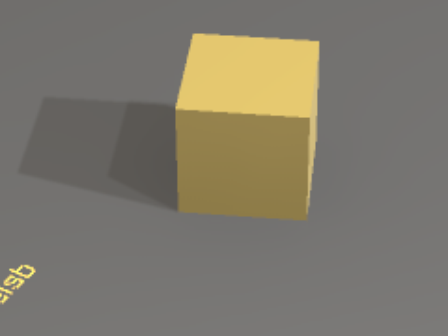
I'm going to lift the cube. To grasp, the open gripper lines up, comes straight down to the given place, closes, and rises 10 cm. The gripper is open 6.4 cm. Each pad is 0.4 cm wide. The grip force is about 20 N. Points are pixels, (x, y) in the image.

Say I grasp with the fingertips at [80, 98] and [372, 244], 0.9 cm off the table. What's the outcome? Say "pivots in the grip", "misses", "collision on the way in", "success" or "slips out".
slips out
